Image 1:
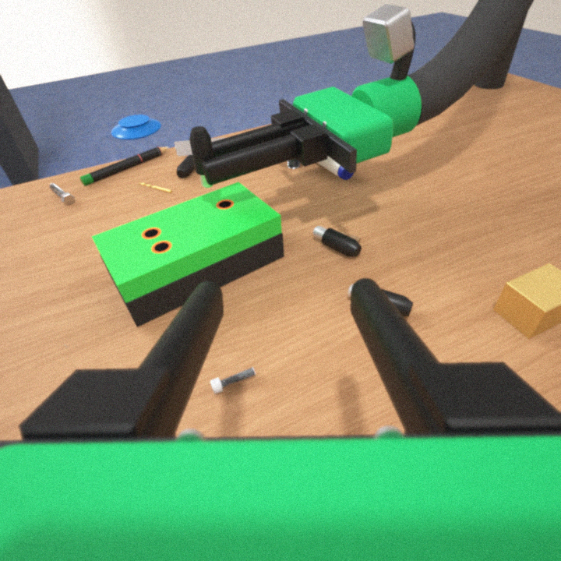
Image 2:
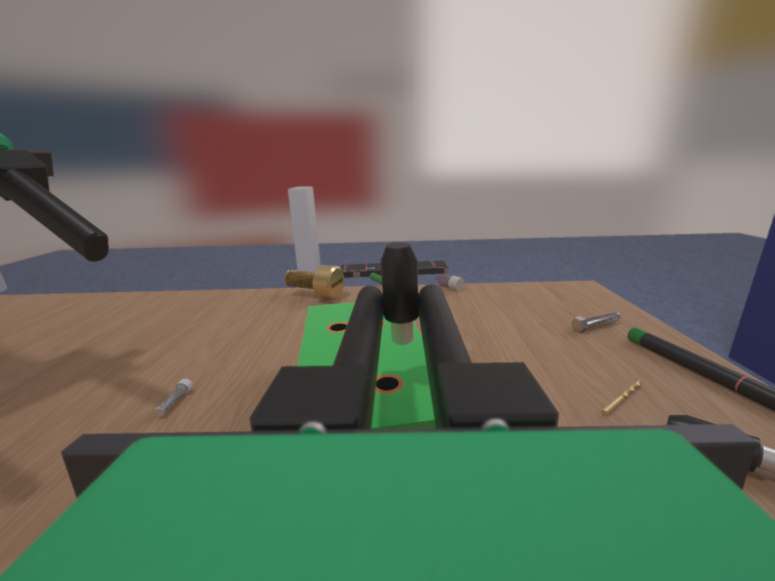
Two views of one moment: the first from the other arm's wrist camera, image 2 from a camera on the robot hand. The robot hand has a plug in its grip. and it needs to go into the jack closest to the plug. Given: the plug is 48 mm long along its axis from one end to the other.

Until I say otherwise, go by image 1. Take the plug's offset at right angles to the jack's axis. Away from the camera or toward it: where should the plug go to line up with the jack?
Toward it
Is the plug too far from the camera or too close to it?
Too far from the camera, by 6 mm.
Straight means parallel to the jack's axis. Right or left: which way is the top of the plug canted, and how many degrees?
Right, 2 degrees
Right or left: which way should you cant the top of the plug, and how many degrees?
Left, 2 degrees
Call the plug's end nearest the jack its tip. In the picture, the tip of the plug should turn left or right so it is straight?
right
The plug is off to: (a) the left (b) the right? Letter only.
a
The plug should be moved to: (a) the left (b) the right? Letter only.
b
